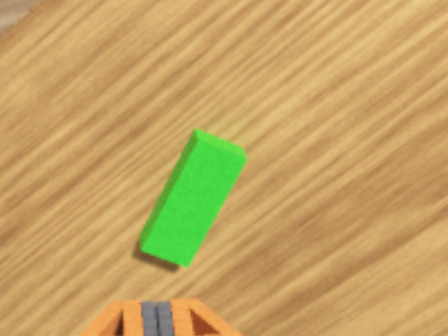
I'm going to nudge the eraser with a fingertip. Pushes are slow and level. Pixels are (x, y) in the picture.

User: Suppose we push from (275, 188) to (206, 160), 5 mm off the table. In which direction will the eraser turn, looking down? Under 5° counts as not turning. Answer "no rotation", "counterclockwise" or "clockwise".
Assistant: counterclockwise
